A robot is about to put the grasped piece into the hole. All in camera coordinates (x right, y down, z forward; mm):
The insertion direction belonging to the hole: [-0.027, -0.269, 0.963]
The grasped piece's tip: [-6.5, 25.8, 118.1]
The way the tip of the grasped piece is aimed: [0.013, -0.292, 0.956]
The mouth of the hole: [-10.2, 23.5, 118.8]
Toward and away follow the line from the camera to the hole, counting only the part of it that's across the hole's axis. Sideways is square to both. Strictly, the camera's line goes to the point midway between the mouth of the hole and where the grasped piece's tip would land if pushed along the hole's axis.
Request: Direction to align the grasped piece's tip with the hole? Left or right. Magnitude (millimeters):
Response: 4 mm left
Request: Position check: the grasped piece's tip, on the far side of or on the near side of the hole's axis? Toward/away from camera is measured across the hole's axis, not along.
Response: far side
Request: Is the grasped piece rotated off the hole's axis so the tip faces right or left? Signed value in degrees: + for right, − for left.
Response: 2.1
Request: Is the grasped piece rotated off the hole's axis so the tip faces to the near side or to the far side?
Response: near side
